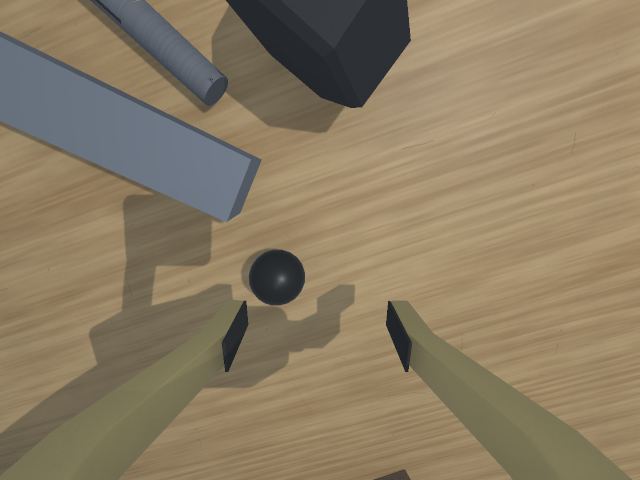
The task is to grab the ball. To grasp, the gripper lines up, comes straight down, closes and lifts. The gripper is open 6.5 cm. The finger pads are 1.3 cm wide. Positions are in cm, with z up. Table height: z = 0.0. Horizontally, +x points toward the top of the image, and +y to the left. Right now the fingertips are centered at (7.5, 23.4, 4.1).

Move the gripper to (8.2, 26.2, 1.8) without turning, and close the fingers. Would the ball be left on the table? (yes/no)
no

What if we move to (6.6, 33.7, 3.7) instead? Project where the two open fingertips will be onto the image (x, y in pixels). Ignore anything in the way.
(40, 325) and (174, 326)

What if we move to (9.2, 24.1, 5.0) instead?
(220, 289) and (377, 290)
